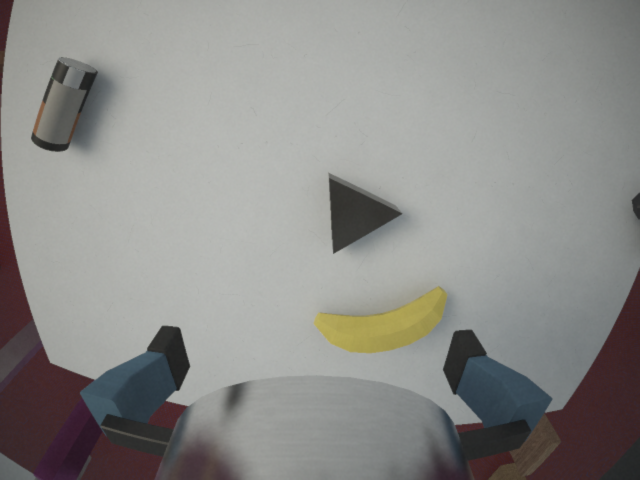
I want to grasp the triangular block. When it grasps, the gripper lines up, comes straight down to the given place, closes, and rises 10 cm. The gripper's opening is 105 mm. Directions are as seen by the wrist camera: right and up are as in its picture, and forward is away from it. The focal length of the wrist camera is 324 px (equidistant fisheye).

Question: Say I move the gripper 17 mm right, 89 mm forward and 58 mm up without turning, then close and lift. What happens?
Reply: It's held firmly, and lifts cleanly.
